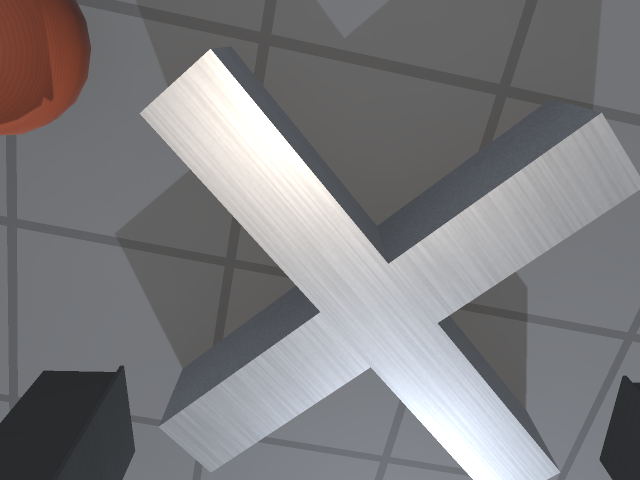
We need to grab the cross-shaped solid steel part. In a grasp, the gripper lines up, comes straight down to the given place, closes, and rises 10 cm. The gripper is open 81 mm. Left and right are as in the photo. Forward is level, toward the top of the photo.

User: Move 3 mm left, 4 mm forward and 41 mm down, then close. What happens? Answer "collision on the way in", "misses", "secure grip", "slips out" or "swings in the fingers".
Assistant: secure grip

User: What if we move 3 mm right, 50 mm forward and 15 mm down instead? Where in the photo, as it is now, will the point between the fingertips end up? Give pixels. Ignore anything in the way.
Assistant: (395, 96)

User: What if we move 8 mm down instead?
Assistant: (367, 384)

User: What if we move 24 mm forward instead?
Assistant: (376, 285)

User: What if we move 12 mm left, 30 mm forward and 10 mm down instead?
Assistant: (299, 228)
